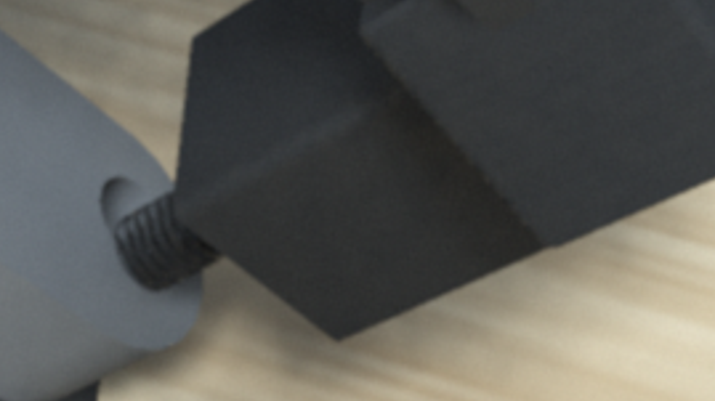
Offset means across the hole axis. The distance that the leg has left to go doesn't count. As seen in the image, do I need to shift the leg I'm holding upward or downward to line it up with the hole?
upward
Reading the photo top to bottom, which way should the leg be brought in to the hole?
Toward the top
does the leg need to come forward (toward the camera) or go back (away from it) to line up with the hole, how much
back, 3.8 mm
